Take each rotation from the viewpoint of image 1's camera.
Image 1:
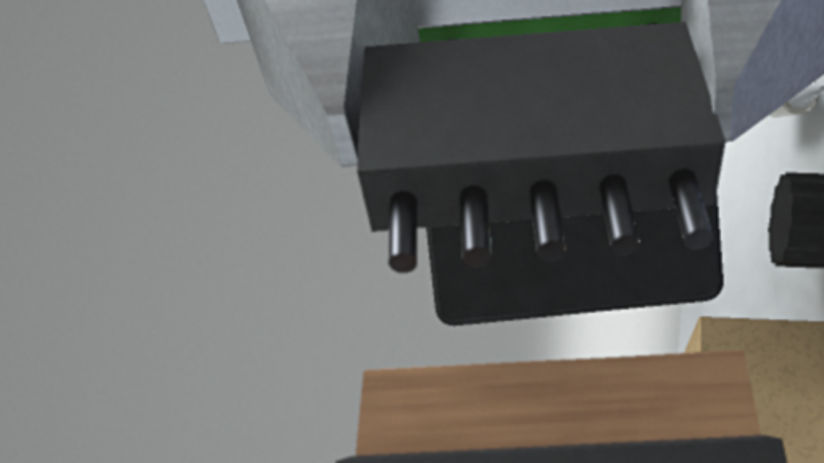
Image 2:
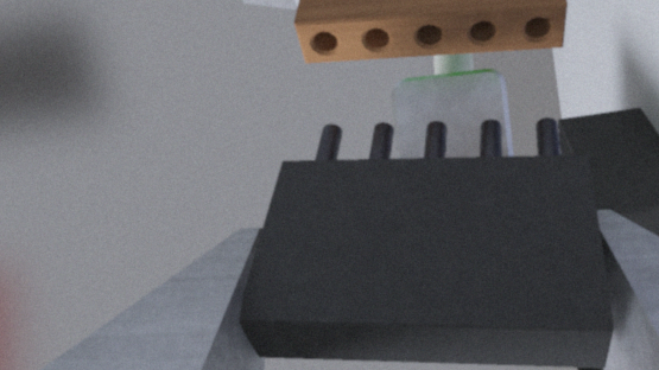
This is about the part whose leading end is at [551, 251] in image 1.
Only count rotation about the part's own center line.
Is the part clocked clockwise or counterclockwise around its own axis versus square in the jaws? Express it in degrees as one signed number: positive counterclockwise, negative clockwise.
-4
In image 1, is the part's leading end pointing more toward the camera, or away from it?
toward
